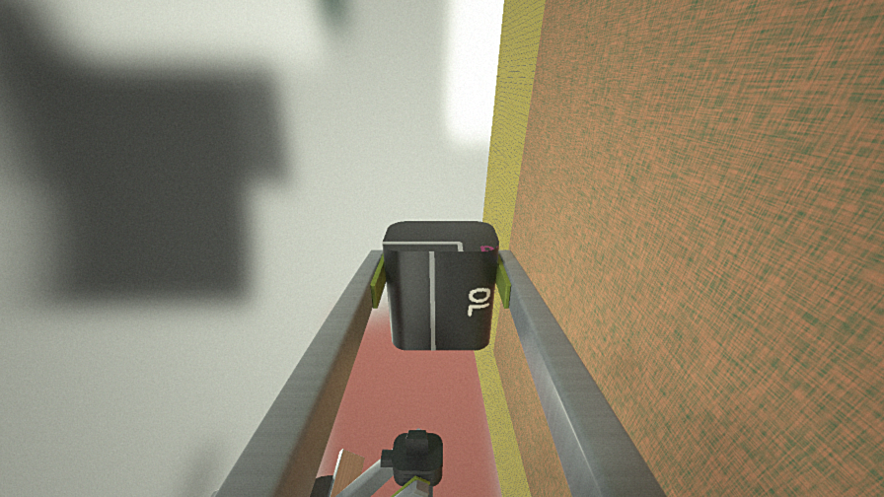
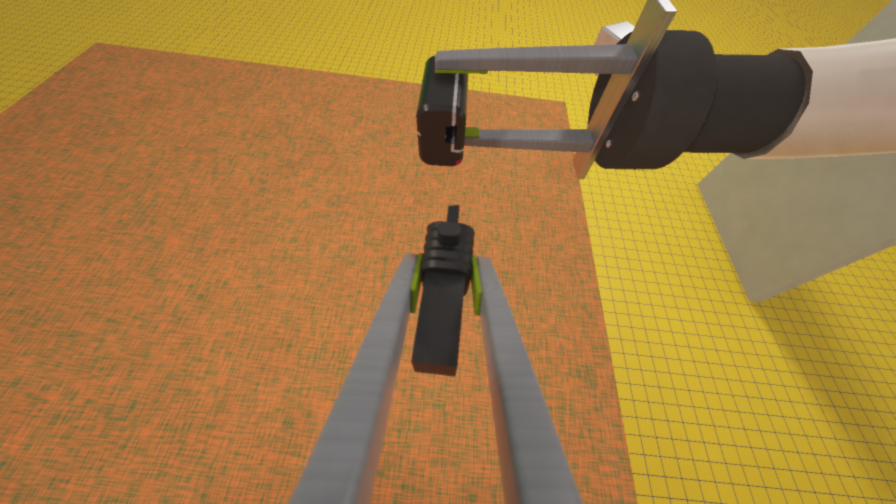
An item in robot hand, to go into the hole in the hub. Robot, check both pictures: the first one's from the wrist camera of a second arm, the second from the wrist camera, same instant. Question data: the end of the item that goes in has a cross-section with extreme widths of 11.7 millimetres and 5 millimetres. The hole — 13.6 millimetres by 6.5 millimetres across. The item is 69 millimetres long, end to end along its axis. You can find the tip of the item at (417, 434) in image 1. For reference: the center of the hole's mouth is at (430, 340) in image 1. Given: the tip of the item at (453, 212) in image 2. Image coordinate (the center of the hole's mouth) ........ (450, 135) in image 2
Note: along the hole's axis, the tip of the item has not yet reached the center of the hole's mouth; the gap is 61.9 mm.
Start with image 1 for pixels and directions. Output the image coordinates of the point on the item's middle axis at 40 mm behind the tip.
(418, 472)
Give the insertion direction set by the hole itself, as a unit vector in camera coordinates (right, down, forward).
[0.00, -0.88, -0.47]
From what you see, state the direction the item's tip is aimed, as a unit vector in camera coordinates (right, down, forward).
[0.01, -0.86, -0.51]
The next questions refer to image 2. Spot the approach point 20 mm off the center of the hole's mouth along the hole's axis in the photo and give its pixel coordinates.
(448, 159)
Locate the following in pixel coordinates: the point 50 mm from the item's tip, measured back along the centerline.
(440, 317)
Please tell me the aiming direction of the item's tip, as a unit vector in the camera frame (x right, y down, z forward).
[0.11, -0.85, 0.51]
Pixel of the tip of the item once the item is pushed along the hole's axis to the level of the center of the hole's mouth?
(459, 123)
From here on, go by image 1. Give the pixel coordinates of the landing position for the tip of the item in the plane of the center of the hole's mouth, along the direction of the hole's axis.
(411, 348)
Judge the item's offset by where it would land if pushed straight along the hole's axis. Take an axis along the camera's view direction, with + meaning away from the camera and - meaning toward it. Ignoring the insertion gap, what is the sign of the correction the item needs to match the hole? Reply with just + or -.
+
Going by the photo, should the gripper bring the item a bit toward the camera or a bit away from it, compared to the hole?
A bit away from the camera, 4.0 mm.
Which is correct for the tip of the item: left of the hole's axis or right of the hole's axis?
Left
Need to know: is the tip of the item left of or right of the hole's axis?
Left
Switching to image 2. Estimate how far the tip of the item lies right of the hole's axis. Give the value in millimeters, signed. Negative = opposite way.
4.5
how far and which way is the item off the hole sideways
4.5 mm right
